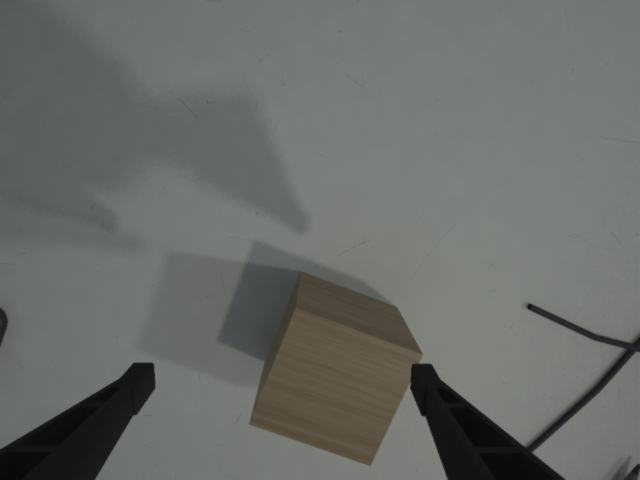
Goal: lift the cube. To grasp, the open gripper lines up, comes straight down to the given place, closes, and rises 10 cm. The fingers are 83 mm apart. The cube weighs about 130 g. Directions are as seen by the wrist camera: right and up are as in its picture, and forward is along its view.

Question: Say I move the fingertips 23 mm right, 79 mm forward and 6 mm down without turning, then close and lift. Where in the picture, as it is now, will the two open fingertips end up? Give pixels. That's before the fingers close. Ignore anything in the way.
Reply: (260, 336) and (422, 337)

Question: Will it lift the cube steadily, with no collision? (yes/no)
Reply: yes
